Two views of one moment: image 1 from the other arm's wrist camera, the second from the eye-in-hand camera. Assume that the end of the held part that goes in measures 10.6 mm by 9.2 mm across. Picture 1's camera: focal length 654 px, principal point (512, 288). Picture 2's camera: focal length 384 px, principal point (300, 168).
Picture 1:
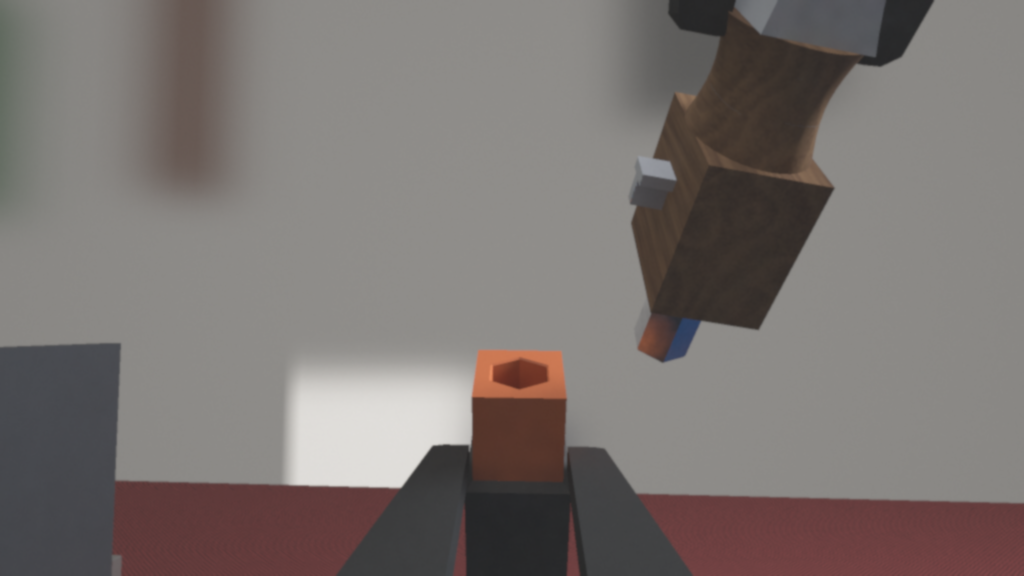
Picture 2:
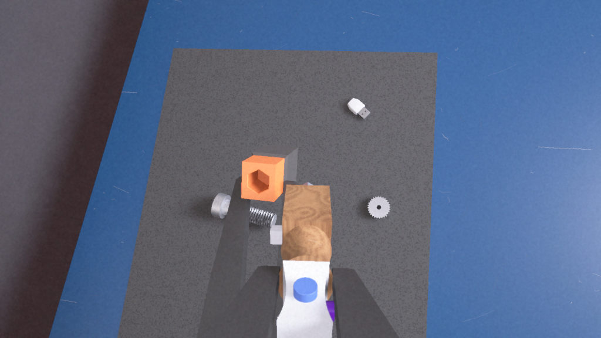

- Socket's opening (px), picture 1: (519, 372)
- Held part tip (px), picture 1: (658, 344)
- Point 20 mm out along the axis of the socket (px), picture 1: (520, 275)
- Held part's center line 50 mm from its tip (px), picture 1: (766, 88)
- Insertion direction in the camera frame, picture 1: [-0.01, 0.93, 0.36]
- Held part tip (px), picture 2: (307, 191)
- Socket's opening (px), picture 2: (258, 181)
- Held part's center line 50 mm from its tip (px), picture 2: (305, 265)
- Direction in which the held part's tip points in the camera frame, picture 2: [0.03, -0.47, 0.88]
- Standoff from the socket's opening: 6.6 mm
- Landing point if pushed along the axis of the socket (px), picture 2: (310, 187)
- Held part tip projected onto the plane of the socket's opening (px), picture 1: (655, 375)

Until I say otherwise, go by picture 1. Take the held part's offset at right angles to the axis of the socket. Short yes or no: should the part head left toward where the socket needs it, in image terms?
Yes

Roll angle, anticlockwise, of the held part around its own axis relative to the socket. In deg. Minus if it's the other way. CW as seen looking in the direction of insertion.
+1

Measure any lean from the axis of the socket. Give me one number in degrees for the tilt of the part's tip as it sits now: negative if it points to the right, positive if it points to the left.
+12°

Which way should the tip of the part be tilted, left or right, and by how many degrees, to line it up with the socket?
Right, 12 degrees

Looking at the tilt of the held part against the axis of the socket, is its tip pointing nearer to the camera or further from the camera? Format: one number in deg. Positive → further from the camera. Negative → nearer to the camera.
+14

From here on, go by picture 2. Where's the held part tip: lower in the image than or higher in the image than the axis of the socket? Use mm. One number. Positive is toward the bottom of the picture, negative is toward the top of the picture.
+1.8

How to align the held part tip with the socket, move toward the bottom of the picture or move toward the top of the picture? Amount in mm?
Up, 1.8 mm
